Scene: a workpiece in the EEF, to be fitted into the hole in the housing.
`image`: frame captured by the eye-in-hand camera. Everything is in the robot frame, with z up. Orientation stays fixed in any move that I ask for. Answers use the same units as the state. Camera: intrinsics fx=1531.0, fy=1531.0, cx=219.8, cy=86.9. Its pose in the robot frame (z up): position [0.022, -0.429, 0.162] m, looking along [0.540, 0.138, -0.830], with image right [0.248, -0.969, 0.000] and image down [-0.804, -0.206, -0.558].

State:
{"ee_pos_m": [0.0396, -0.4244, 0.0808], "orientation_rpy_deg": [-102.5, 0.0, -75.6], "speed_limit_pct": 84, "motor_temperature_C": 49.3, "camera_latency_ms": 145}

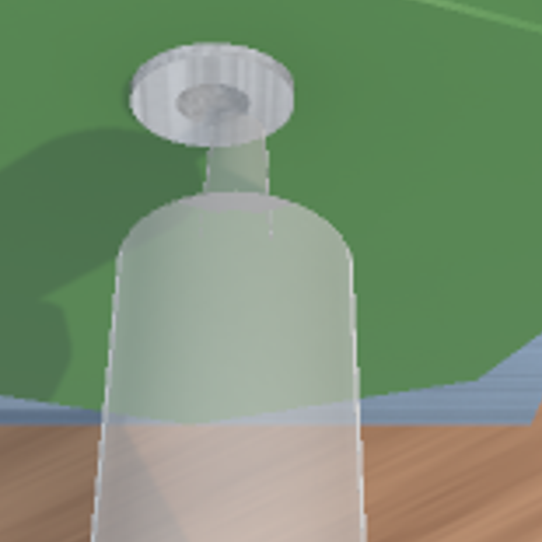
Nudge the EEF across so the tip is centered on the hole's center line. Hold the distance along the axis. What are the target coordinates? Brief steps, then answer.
Now at [0.0396, -0.4244, 0.0808]
Move by [-0.0004, 0.0017, 0.0024]
x: 0.0396 - 0.0004 = 0.0392
y: -0.4244 + 0.0017 = -0.4227
z: 0.0808 + 0.0024 = 0.0832
=> [0.0392, -0.4227, 0.0832]

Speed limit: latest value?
84%
